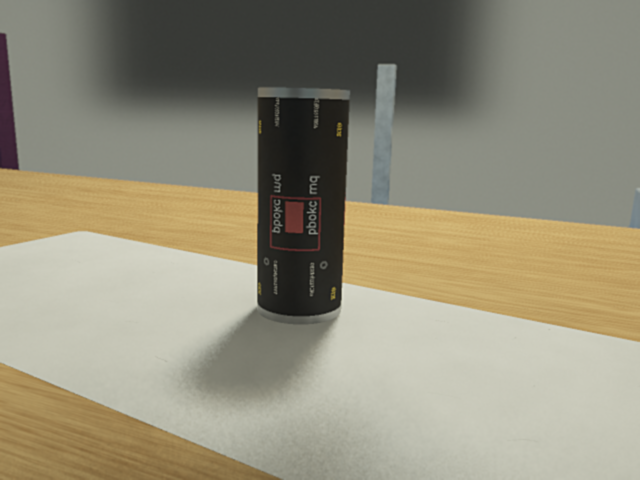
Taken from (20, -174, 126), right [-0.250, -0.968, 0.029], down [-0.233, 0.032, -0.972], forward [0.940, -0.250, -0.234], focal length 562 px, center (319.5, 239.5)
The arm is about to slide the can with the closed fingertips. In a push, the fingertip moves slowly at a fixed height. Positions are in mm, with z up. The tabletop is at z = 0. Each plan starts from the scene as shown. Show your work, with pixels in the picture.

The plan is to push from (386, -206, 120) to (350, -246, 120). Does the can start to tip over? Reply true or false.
Center of mass: (301, 204)
Path: (222, 110) to (298, 113)
The push is 120 mm up, and the edge of the base is 26 mm past the center of mass.
Tipping takes table friction over about 0.2, and most tables have more.
Answer: true

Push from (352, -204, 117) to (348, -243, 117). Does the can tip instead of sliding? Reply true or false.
Center of mass: (301, 204)
Path: (224, 118) to (293, 119)
The push is 117 mm up, and the edge of the base is 26 mm past the center of mass.
Tipping takes table friction over about 0.2, and most tables have more.
Answer: true
